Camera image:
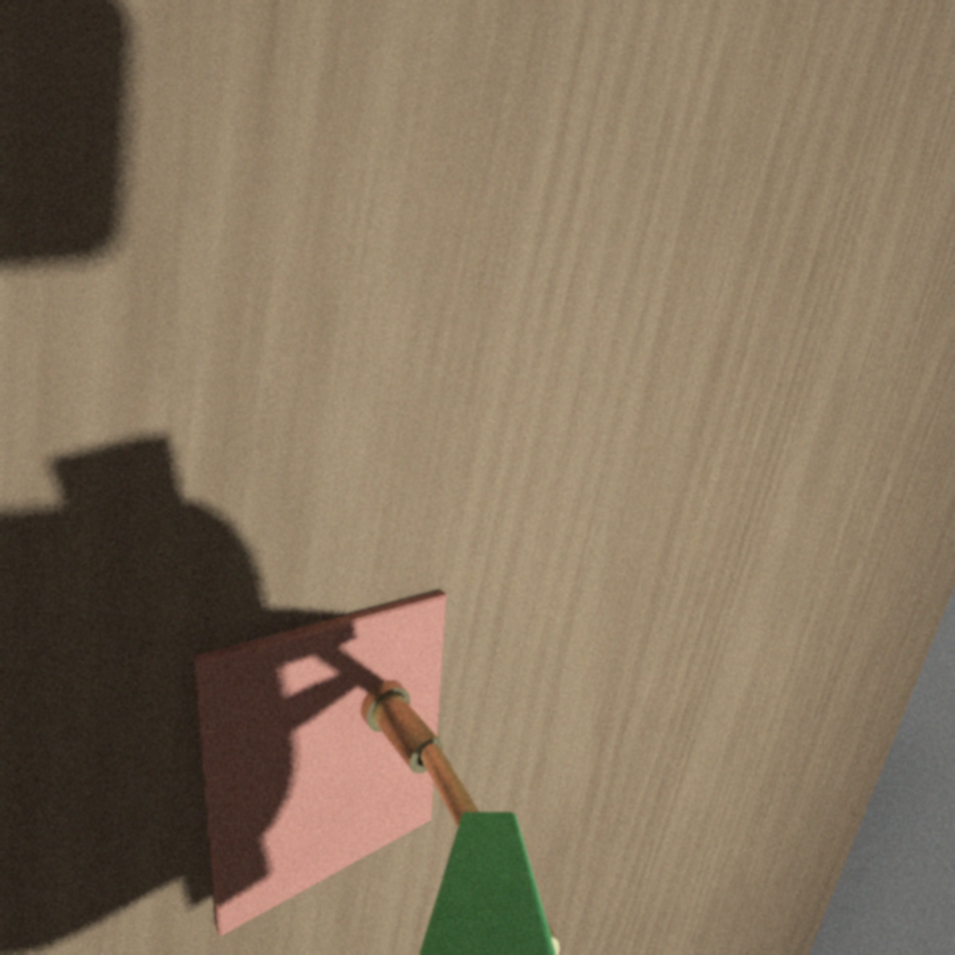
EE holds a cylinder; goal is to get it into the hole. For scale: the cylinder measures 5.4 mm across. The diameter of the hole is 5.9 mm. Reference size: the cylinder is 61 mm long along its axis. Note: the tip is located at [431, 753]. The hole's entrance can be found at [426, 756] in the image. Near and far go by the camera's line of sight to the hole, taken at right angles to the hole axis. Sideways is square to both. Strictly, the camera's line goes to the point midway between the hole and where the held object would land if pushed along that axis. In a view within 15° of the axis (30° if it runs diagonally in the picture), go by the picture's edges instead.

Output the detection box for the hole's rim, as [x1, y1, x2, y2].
[416, 745, 436, 766]

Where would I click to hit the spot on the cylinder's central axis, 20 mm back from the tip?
[456, 798]

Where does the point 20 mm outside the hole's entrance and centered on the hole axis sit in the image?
[471, 810]

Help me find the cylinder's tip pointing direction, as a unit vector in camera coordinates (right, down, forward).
[-0.36, -0.05, 0.93]

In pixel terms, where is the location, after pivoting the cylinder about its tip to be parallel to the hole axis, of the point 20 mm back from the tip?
[477, 810]

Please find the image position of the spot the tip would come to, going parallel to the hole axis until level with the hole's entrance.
[425, 746]

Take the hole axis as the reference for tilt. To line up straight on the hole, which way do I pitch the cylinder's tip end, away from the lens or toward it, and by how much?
Toward the lens, 21°

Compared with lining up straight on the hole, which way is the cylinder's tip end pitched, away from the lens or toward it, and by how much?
Away from the lens, 21°

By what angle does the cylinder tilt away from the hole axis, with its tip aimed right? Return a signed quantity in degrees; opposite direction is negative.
5

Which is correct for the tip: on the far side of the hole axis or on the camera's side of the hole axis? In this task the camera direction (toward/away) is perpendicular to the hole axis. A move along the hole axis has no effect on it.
Camera's side

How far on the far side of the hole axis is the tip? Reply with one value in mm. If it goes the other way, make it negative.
-3.2
